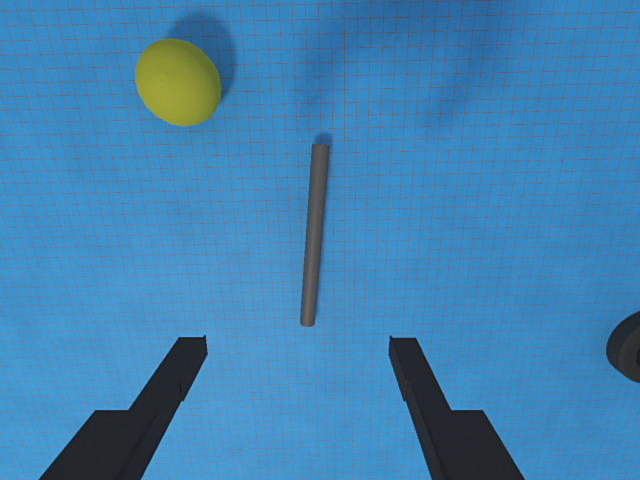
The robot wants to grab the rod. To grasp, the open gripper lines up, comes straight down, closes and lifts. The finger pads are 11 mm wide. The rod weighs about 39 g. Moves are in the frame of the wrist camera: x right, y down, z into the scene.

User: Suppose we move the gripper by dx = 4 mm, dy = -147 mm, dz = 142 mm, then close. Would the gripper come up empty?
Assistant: No.

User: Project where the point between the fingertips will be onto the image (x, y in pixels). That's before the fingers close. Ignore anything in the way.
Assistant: (312, 141)
